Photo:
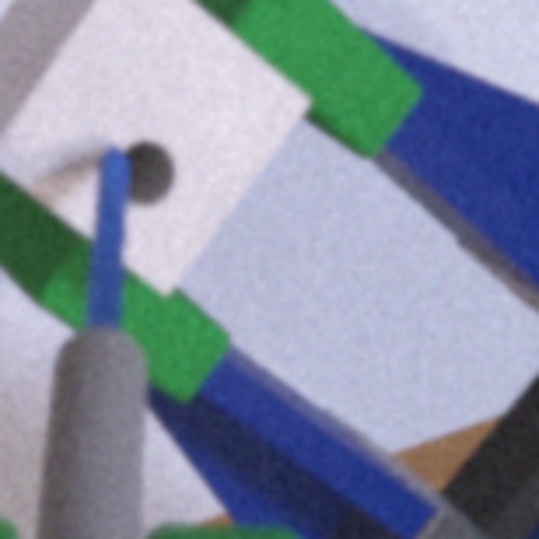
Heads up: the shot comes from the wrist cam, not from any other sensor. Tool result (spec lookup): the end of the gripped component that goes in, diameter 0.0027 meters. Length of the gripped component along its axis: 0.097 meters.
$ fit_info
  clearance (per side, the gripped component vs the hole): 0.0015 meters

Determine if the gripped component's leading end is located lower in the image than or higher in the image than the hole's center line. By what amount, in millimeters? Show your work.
Tip at (115, 146), hole at (144, 174)
Gap along the axis ≈ 0.2 mm
Pushed straight in, it lands at (115, 145)
Its miss has a component of 28.6 px toward the top of the picture
Scale that way ≈ 11.95 px/mm
Offset = 28.6 / 11.95 = 2.4 mm
Answer: higher, 2.4 mm

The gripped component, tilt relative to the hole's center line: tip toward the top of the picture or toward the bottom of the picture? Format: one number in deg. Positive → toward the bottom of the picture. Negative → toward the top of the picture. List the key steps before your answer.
Tip at (115, 146)
50 mm back along its center line: (93, 463)
If it were straight, that would be at (239, 252)
The difference has a component of 217.1 px toward the bottom of the picture
At about 15.32 px/mm, that's 217.1 / 15.32 = 14.2 mm
Its rear end leans asin(14.2 / 50) = 16° that way, so its tip points toward the top of the picture
Answer: -16

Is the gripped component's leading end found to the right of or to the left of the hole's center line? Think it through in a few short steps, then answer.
Tip at (115, 146), hole at (144, 174)
Gap along the axis ≈ 0.2 mm
Pushed straight in, it lands at (115, 145)
Its miss has a component of 30.2 px to the left
Scale that way ≈ 11.26 px/mm
Offset = 30.2 / 11.26 = 2.7 mm
Answer: left

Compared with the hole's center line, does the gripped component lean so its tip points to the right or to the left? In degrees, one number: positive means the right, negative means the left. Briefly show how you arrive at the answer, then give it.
Tip at (115, 146)
50 mm back along its center line: (93, 463)
If it were straight, that would be at (239, 252)
The difference has a component of 130.2 px to the left
At about 15.13 px/mm, that's 130.2 / 15.13 = 8.6 mm
Its rear end leans asin(8.6 / 50) = 10° that way, so its tip points to the right
Answer: 10

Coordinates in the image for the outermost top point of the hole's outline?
(145, 140)

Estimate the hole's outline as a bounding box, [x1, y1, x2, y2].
[112, 140, 176, 207]

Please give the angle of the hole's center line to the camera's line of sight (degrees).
13 degrees

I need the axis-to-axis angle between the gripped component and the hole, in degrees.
19 degrees
